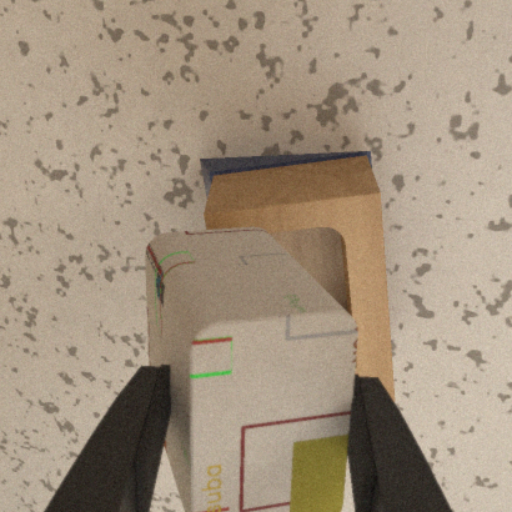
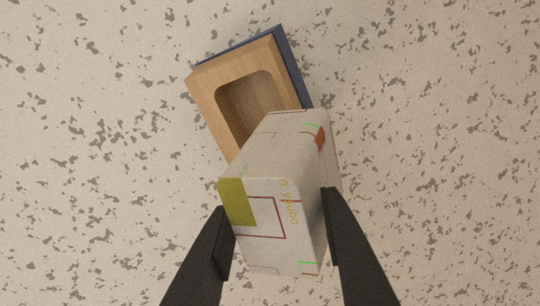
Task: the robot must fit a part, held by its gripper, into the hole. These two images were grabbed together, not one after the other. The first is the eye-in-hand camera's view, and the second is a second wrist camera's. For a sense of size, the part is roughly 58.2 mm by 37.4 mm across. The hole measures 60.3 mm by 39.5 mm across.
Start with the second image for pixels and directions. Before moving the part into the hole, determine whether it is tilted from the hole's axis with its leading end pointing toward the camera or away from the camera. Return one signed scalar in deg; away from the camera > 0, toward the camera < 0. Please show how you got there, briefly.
Leading end at [304, 155]
50 mm back along its center line: [276, 214]
If it were straight, that would be at [309, 206]
The difference has a component of 13.8 px away from the camera
At about 1.82 px/mm, that's 13.8 / 1.82 = 7.6 mm
Its tail end leans asin(7.6 / 50) = 9° that way, so its leading end points toward the camera
Answer: -9
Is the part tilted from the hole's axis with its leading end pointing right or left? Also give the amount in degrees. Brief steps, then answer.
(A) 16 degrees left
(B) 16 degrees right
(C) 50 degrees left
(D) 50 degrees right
Leading end at [304, 155]
50 mm back along its center line: [276, 214]
If it were straight, that would be at [309, 206]
The difference has a component of 31.2 px left
At about 2.2 px/mm, that's 31.2 / 2.2 = 14.2 mm
Its tail end leans asin(14.2 / 50) = 16° that way, so its leading end points right
Answer: B
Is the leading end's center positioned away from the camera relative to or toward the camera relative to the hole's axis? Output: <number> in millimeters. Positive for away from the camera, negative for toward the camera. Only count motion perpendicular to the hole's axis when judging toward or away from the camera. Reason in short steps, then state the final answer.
The second image: leading end at [304, 155], hole at [258, 121]
The first image: leading end at [210, 322], hole at [294, 312]
Let g be the gap along the axis, d the offset away from the second image's camera, and s the offset to the right in the second image
s ≈ 28.9 mm
In the second image it looks 13.8 mm out along the axis: 0.37 g + 0.92 d - 0.15 s = 13.8
In the first image it looks 2.3 mm out along the axis: 0.48 g - 0.83 d - 0.3 s = 2.3
Solving: g = 33.6 mm, d = 6.2 mm
Answer: 6.2
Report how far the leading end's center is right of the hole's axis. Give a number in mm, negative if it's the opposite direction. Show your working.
Leading end at [304, 155], hole at [258, 121]
Gap along the axis ≈ 33.8 mm
Pushed straight in, it lands at [302, 132]
Its miss has a component of 44.8 px right
Scale that way ≈ 1.55 px/mm
Offset = 44.8 / 1.55 = 28.9 mm
Answer: 28.9
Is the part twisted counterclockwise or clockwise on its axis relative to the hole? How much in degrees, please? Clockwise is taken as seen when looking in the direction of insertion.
clockwise, 10 degrees
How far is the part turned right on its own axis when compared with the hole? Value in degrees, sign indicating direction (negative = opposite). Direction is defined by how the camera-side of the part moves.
10
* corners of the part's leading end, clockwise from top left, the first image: [145, 235], [271, 226], [265, 398], [151, 413]
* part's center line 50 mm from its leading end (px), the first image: [259, 410]
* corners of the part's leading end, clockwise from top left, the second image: [263, 112], [328, 107], [343, 196], [285, 194]
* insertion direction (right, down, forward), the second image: [0.05, -0.44, 0.89]
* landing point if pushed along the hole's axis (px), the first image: [218, 274]
